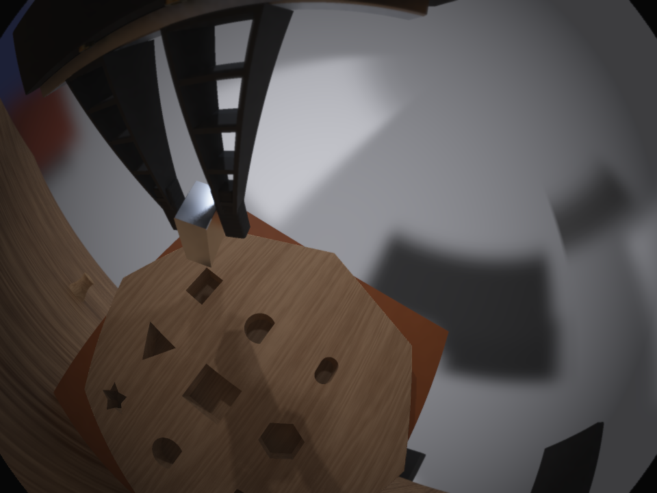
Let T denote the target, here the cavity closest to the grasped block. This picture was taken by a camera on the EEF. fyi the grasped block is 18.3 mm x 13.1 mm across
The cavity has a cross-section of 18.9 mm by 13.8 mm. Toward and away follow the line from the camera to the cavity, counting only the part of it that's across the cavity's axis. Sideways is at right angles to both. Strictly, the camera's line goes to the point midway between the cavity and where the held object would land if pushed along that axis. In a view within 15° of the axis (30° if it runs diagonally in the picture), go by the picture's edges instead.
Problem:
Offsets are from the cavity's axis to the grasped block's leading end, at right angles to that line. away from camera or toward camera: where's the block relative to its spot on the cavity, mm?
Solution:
away from camera, 4.2 mm

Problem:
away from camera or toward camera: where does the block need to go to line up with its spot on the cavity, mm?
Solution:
toward camera, 4.2 mm

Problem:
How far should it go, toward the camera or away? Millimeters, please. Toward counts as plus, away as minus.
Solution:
+4.2 mm

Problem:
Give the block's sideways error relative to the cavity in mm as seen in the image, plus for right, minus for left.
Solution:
+9.6 mm

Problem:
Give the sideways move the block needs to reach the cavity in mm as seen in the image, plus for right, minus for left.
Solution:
-9.6 mm

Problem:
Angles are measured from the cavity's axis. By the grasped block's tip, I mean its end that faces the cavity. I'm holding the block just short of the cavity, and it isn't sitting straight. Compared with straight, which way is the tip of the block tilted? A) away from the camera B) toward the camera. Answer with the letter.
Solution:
A

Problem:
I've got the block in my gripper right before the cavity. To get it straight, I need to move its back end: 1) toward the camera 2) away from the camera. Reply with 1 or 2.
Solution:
2

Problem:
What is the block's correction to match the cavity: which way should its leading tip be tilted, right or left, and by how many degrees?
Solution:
Right, 5 degrees

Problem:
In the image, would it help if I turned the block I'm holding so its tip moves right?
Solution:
Yes

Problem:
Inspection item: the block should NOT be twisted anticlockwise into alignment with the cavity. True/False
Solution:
True
